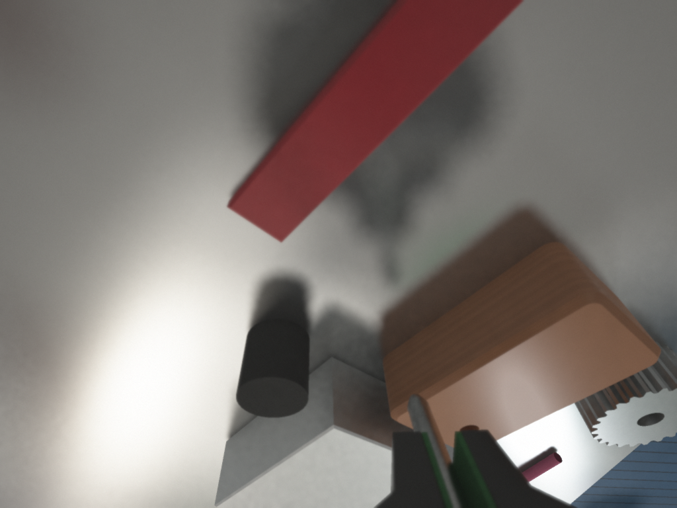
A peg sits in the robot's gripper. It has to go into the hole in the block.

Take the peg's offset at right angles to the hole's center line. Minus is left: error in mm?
-12.3 mm

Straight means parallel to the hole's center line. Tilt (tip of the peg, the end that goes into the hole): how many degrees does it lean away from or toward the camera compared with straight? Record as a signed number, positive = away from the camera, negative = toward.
23°

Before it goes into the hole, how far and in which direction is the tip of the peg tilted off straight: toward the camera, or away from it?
23° away from the camera

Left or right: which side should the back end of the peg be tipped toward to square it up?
Left

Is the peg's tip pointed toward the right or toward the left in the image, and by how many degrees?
Toward the left, 6°

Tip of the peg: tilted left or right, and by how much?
Left by 6°

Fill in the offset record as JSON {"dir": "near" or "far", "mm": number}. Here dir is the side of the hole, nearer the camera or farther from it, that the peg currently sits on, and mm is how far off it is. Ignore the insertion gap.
{"dir": "near", "mm": 25.6}

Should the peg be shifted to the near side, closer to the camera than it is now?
No

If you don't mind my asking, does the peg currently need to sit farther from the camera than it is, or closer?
farther
